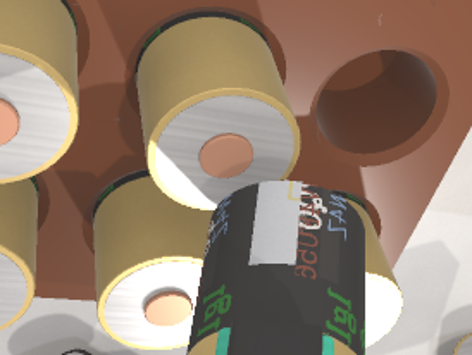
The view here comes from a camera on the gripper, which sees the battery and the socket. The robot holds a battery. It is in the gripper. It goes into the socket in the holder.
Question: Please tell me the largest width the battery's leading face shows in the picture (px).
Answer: 155
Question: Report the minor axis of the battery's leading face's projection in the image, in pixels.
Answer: 99
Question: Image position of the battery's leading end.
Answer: [287, 231]
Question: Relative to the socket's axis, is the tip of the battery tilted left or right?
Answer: right
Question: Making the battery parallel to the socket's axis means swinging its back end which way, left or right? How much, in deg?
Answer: 17 deg right
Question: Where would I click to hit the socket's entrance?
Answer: [380, 109]
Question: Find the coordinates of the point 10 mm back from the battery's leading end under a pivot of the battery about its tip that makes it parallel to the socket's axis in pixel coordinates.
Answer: [300, 275]
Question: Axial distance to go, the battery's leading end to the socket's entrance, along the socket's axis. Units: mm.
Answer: 33.8 mm
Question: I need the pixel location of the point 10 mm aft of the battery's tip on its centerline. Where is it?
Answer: [283, 280]
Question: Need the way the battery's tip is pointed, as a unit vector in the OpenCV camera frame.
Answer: [0.02, -0.68, 0.73]
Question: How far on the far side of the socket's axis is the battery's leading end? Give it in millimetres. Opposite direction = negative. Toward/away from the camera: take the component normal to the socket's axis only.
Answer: -11.1
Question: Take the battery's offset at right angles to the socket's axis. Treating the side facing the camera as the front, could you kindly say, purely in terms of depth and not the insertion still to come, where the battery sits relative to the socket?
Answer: In front of it
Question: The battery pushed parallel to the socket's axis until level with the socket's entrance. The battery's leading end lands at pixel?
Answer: [252, 115]
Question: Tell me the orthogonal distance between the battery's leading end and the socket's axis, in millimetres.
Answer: 26.8
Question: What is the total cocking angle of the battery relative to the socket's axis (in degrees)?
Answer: 17
